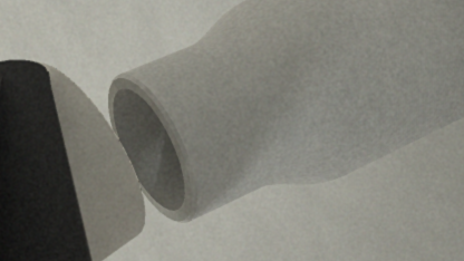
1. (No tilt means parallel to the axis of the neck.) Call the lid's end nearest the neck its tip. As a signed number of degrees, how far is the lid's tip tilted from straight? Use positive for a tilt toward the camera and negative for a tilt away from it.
-4.8°
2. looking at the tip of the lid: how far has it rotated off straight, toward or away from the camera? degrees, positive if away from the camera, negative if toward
+4.8°
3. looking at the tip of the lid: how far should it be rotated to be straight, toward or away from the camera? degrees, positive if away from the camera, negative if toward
-4.8°
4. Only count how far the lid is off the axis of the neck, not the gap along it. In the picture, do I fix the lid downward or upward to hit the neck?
Fix it downward in the picture.
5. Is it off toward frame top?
Yes
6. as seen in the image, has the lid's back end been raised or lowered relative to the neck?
it's been lowered.
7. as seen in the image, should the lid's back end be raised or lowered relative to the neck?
it should be raised.
